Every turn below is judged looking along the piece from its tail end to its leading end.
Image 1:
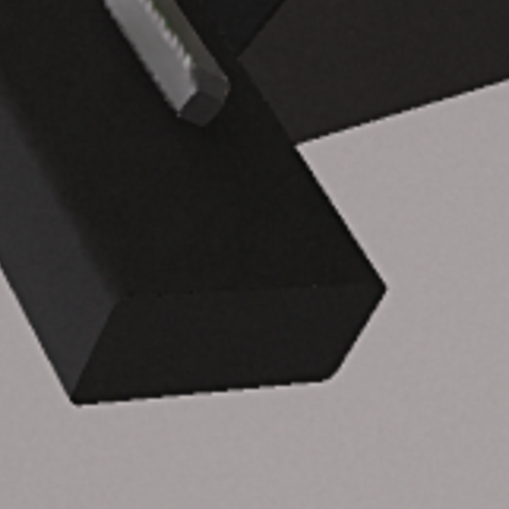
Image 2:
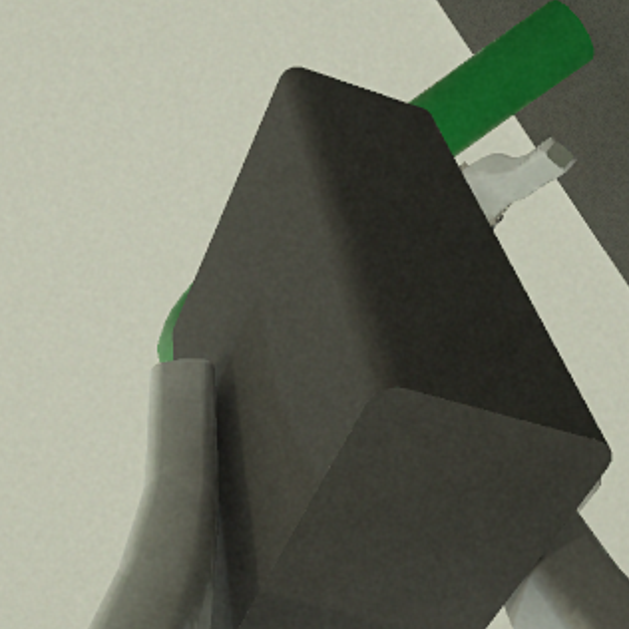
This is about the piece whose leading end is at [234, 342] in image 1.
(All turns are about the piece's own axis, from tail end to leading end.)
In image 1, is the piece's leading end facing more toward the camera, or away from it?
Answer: toward
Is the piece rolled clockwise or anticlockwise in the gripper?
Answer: clockwise
